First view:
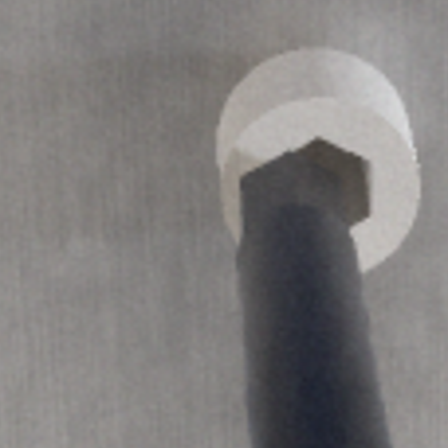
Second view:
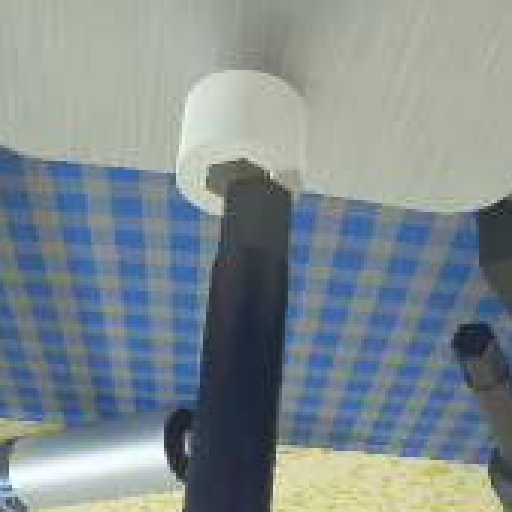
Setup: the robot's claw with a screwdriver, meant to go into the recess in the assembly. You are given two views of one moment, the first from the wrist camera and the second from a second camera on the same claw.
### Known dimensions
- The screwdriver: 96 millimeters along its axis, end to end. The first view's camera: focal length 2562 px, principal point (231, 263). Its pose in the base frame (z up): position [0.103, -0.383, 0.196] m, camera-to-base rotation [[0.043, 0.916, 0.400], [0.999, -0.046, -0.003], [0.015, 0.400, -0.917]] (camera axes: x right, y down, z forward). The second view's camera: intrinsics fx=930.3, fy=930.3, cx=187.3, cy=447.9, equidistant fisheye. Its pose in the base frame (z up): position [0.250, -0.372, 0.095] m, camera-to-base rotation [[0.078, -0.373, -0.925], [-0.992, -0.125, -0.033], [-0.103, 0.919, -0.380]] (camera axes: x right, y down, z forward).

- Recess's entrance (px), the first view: (320, 191)
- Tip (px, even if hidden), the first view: (289, 200)
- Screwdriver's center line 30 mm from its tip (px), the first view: (314, 399)
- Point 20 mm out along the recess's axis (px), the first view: (335, 309)
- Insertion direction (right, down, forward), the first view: [-0.02, -0.40, 0.92]
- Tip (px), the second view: (258, 194)
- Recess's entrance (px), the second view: (238, 181)
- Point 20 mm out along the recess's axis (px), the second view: (223, 338)
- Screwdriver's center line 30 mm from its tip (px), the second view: (233, 445)
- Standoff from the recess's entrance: 1.5 mm
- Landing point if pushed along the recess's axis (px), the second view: (258, 184)
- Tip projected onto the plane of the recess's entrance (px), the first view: (288, 192)
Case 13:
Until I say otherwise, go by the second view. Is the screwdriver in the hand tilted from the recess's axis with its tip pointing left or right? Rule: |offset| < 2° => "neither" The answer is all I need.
neither
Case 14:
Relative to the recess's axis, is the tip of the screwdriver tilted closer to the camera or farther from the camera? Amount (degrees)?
Farther, 1°
